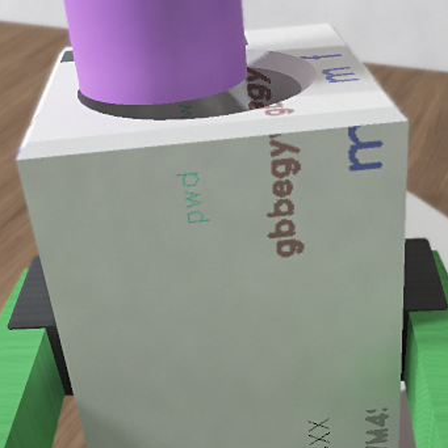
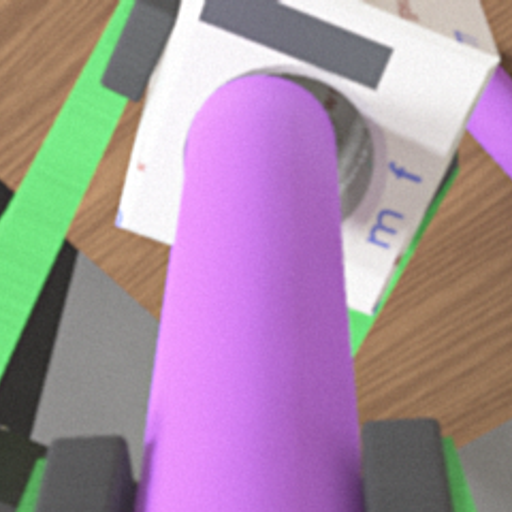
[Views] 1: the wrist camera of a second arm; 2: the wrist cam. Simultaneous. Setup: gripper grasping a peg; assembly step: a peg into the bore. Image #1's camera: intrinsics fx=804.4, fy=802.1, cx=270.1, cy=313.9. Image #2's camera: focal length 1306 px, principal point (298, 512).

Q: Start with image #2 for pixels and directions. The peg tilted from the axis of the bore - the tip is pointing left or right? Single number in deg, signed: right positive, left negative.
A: 0

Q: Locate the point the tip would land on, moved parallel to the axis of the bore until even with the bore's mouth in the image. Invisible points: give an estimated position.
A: (261, 148)

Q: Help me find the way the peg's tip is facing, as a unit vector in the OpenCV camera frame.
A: [-0.01, -0.62, 0.79]

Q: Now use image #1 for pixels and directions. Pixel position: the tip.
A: (164, 78)

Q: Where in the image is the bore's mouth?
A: (197, 80)

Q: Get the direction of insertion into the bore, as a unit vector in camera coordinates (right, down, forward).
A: [0.06, 0.84, 0.54]

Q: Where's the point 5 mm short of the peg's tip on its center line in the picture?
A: (159, 39)

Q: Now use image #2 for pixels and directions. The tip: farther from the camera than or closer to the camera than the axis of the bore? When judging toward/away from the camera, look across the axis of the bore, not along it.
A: closer

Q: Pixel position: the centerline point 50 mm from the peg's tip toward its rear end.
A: (256, 318)

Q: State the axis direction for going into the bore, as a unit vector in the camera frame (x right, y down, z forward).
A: [0.00, -0.62, 0.78]

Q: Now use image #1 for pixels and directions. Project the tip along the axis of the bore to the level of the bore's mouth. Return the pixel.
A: (164, 80)

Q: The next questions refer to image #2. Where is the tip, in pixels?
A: (261, 148)

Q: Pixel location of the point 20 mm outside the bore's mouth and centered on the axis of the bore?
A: (284, 226)

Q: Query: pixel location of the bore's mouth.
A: (285, 166)

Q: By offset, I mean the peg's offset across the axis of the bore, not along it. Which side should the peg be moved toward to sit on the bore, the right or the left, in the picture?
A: right

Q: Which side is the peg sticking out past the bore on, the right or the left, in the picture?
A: left

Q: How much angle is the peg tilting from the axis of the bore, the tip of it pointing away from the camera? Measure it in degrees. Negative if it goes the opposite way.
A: 0

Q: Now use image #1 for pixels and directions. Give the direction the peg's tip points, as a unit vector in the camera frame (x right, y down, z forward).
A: [0.06, 0.84, 0.53]
